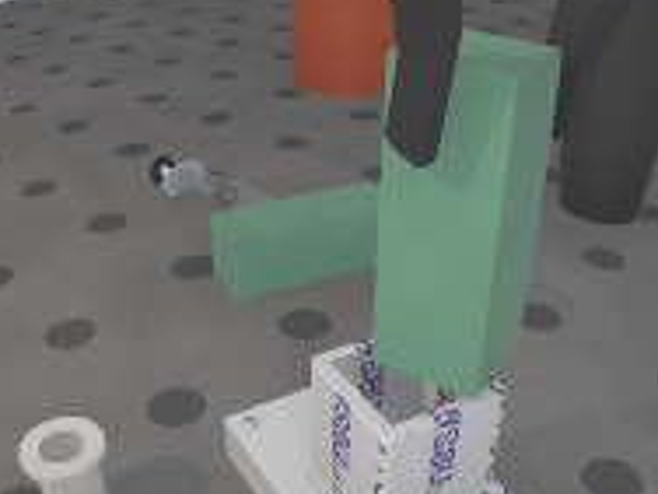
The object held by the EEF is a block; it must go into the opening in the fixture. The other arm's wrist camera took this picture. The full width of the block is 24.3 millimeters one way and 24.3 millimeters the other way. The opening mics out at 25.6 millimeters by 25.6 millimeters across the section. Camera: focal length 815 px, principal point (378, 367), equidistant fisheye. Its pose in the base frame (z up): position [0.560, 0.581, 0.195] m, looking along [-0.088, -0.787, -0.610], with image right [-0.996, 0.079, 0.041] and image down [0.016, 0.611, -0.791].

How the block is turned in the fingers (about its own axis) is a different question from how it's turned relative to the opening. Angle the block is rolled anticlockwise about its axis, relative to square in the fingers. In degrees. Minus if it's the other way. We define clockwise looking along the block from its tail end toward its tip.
27

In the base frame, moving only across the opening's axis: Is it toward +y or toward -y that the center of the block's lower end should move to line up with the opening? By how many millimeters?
0 mm

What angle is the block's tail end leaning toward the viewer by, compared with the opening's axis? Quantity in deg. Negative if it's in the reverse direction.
0

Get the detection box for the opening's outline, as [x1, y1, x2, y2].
[329, 329, 487, 426]

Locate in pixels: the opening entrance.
(407, 374)

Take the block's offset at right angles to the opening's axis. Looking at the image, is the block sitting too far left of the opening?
No

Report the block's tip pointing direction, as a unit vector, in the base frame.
[0.00, 0.00, -1.00]

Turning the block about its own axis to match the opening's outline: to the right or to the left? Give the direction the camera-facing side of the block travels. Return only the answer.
left

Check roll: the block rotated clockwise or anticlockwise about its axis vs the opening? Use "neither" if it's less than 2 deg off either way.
anticlockwise

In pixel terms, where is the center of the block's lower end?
(447, 352)

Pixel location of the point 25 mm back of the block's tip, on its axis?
(458, 253)

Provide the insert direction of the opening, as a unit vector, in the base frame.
[0.00, 0.00, -1.00]

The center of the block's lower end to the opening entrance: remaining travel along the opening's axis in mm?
6 mm

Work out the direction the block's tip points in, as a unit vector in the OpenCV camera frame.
[-0.04, 0.79, 0.61]

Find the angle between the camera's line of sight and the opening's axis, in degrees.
52

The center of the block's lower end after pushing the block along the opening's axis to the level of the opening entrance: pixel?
(444, 374)

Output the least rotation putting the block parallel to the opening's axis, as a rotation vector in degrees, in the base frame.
[0, 0, 0]

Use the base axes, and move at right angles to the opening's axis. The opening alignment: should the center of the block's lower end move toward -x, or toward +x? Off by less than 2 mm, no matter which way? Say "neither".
+x

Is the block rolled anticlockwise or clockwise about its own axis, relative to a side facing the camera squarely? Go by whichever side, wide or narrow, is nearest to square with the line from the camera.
clockwise

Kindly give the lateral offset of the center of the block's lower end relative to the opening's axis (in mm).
8
